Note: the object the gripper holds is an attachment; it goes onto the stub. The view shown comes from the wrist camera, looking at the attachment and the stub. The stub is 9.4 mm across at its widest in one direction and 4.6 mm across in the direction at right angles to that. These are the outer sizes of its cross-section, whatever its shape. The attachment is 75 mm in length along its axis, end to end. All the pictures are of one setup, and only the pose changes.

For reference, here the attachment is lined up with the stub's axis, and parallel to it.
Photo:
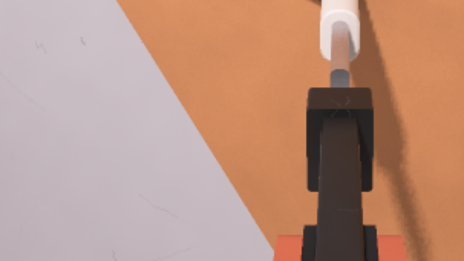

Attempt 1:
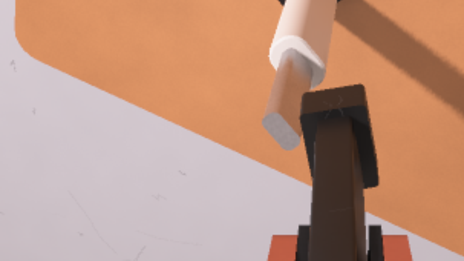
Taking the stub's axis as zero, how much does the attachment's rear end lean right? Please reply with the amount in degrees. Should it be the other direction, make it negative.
2
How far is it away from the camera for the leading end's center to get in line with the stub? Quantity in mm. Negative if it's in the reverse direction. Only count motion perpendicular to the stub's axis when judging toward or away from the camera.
4
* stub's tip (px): (281,131)

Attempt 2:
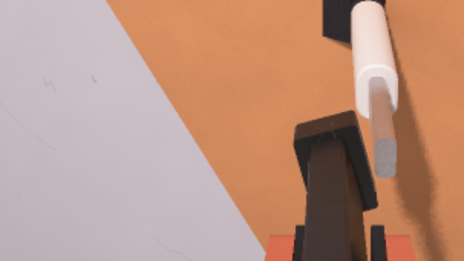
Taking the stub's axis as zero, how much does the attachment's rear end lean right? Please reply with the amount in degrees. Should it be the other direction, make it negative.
1
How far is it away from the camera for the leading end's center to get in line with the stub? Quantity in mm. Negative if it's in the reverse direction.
4
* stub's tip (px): (385,158)

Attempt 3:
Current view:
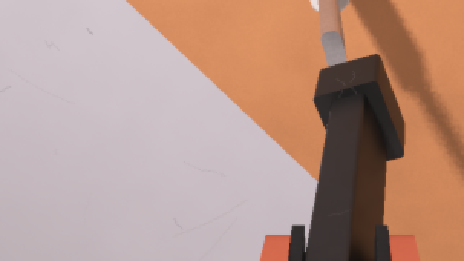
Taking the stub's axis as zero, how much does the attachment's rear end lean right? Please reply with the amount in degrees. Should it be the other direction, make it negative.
-7
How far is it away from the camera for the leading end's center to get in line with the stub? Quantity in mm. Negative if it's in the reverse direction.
0
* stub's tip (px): (333,49)
